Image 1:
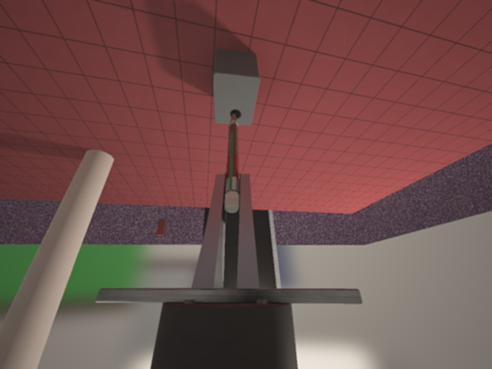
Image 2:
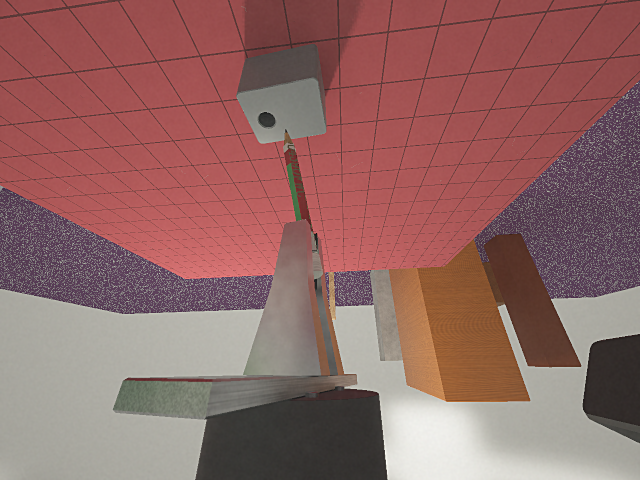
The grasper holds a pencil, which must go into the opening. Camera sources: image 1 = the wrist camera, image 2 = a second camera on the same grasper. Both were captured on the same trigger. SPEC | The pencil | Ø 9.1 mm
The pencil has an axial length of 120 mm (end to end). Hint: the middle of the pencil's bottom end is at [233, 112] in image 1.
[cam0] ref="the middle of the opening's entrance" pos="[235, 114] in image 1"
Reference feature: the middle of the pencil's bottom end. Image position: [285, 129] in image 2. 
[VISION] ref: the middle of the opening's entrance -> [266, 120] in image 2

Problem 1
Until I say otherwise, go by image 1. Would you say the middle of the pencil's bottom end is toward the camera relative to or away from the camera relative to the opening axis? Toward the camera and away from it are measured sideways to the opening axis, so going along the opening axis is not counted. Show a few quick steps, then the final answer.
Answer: Image 1: leading end at [233, 112], opening at [235, 114]
Image 2: leading end at [285, 129], opening at [266, 120]
Let g be the gap along the axis, d the offset away from image 1's camera, and s the offset to the right in image 1
s ≈ -1.5 mm
In image 1 it looks -1.8 mm out along the axis: 0.63 g + 0.77 d = -1.8
In image 2 it looks 14.2 mm across the axis (right is positive): -0.84 d + 0.54 s = 14.2
Solving: g = 19.0 mm, d = -17.9 mm
So: Toward

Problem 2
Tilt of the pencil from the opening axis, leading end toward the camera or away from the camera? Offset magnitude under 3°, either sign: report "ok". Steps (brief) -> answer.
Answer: If it were straight, the pencil would be seen about 39° from end-on
It's seen about 28° from end-on
Its back end leans 39 - 28 = 11° toward the camera, so its leading end points away from the camera
So: Away

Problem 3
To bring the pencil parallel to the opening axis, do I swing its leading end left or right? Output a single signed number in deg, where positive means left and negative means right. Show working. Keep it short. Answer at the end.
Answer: Leading end at [233, 112]
50 mm back along its center line: [233, 141]
If it were straight, that would be at [234, 149]
The difference has a component of 0.8 px left
At about 1.12 px/mm, that's 0.8 / 1.12 = 0.7 mm
Its back end leans asin(0.7 / 50) = 1° that way, so its leading end points right
So: 1
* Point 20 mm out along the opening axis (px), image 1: [235, 126]
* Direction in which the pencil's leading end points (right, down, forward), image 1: [-0.03, -0.76, 0.65]
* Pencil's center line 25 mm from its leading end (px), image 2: [289, 151]
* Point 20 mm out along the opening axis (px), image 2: [264, 137]
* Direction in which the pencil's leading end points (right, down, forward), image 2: [-0.19, -0.84, 0.50]
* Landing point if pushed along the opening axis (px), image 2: [286, 113]
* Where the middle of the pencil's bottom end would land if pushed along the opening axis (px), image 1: [233, 101]
